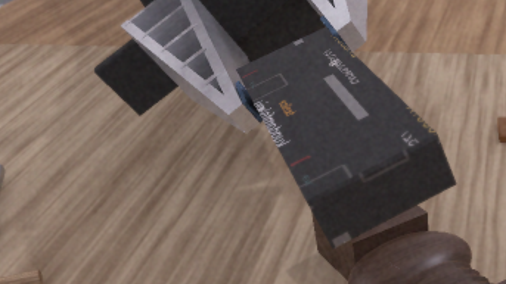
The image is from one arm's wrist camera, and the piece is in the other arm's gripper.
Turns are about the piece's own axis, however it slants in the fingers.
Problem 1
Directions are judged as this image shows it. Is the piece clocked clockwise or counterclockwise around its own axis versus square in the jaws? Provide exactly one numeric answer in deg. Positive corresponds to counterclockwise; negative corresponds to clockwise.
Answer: -13
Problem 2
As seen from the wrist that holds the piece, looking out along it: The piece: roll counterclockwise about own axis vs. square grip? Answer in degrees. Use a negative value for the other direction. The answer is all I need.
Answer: 13
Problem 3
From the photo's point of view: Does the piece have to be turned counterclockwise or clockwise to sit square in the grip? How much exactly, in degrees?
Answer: Counterclockwise, 13°
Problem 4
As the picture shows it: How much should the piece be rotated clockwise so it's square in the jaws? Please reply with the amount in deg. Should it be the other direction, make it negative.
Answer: -13
